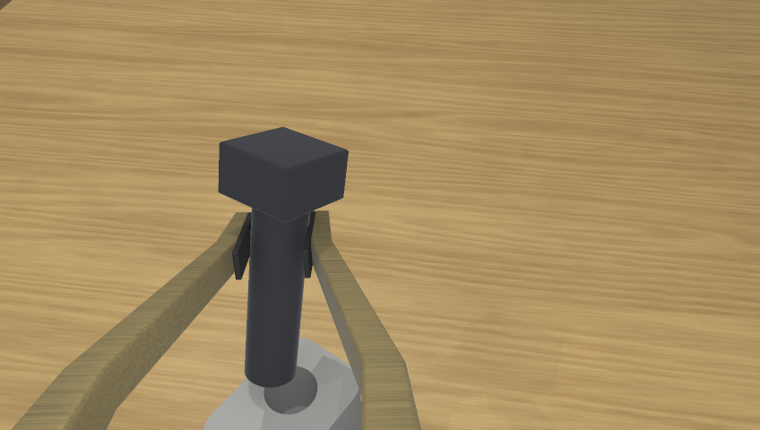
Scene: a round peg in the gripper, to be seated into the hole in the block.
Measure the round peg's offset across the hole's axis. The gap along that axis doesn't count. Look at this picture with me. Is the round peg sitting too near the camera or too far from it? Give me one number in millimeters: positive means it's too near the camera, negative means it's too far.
-6 mm
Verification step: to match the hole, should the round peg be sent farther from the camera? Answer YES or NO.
NO
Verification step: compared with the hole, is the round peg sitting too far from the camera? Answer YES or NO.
YES
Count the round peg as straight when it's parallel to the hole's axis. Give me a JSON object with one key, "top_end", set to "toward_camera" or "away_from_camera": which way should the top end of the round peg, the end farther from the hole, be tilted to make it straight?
{"top_end": "toward_camera"}
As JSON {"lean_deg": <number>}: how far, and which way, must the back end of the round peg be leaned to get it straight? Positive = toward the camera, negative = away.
{"lean_deg": 17}
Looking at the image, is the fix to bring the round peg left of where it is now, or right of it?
The fix is to bring it right.
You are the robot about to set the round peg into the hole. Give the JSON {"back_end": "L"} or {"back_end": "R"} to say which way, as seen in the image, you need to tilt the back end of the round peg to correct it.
{"back_end": "L"}
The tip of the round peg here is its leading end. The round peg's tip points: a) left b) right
a
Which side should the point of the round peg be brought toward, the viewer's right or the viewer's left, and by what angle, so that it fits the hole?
The viewer's right, 14°
